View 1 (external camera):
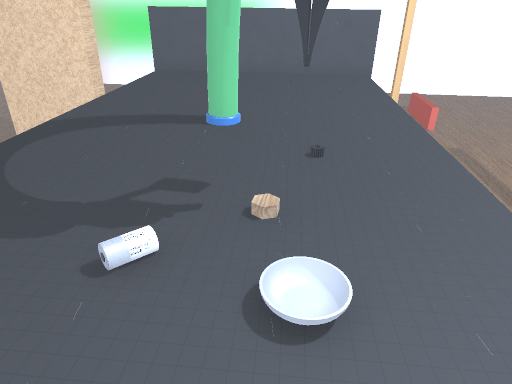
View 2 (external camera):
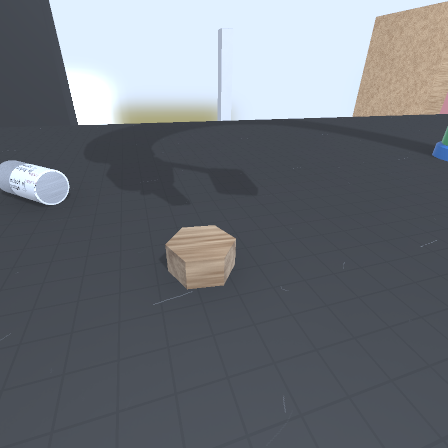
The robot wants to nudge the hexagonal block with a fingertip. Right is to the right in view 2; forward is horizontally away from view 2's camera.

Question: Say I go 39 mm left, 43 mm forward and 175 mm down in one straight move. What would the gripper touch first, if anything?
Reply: Nothing
